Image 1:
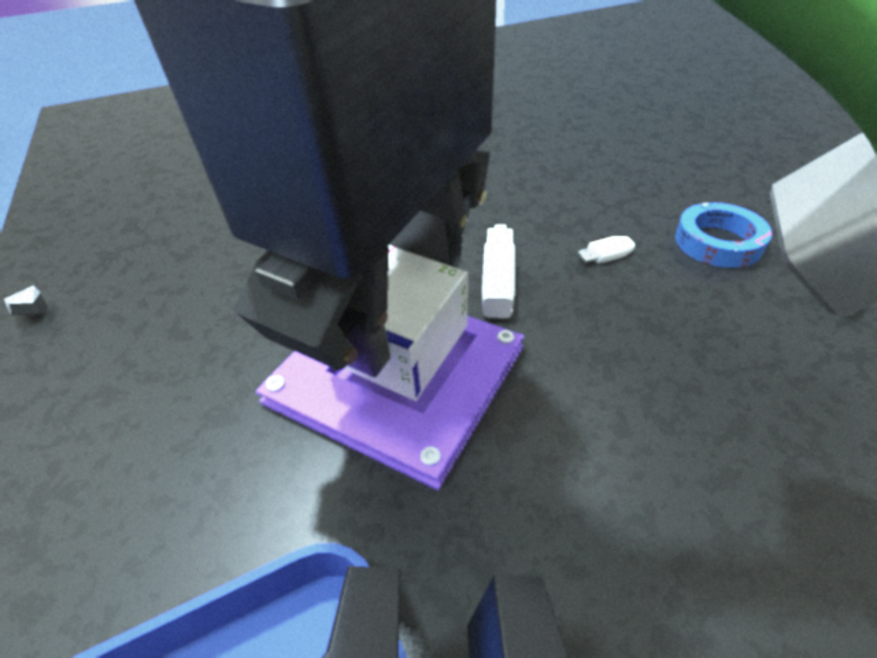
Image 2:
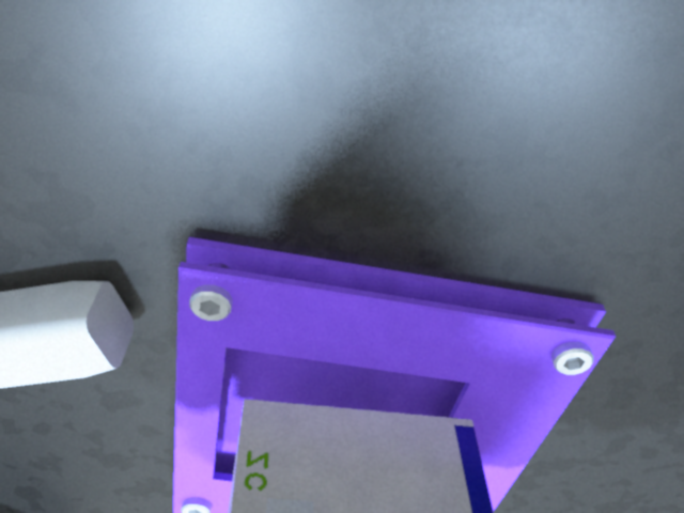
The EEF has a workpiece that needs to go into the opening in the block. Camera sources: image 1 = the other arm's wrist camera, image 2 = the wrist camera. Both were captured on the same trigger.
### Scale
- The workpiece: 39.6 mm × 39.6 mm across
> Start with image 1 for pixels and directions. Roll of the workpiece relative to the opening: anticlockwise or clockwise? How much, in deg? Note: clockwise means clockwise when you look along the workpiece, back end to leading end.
0°
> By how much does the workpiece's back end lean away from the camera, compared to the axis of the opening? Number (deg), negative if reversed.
-4
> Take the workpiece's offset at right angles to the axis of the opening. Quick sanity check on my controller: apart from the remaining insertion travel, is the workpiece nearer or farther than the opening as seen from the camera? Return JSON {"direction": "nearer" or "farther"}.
{"direction": "nearer"}
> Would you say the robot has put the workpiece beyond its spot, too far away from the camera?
No
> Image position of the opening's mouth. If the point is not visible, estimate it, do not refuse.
(403, 352)
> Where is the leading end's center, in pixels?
(397, 343)
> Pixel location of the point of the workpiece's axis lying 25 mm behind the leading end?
(390, 297)
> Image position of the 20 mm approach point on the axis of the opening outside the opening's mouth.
(398, 315)
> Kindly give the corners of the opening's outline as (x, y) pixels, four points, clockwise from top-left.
(386, 302), (477, 334), (423, 413), (324, 371)
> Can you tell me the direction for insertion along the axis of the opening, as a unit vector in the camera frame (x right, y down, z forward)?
[0.04, 0.71, 0.70]
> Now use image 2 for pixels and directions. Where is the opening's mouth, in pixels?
(329, 435)
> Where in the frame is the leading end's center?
(339, 471)
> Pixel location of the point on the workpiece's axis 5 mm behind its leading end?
(340, 496)
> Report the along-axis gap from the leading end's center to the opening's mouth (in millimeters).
7 mm
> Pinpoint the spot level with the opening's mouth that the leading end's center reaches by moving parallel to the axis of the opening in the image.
(341, 437)
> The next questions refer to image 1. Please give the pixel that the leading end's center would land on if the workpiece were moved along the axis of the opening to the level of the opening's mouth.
(399, 356)
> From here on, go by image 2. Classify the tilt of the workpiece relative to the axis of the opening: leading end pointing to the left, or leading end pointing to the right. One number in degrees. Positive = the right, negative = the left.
-4
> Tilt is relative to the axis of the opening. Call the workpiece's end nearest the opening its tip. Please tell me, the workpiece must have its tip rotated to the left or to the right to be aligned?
To the right.
